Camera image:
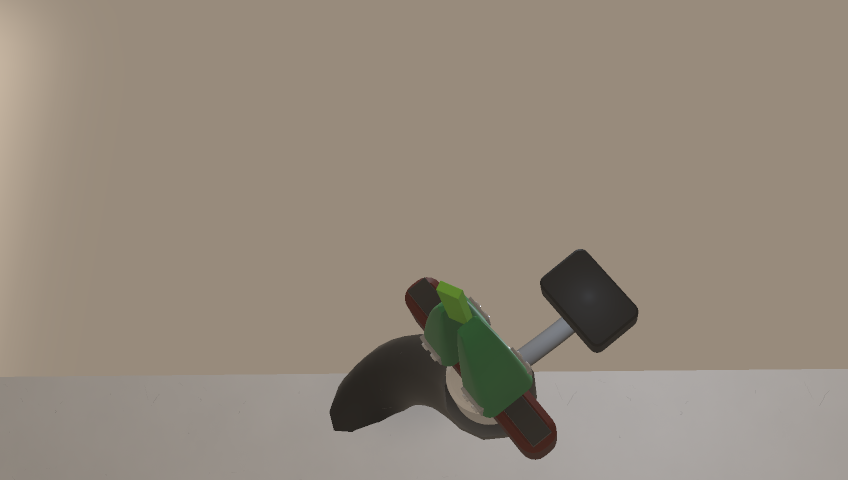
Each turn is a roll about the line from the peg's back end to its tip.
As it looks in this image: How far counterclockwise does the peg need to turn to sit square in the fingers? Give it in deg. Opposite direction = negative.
-26.5

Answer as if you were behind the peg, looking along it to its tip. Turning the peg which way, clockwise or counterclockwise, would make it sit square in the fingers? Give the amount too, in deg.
counterclockwise, 26.5 degrees

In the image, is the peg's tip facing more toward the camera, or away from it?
toward
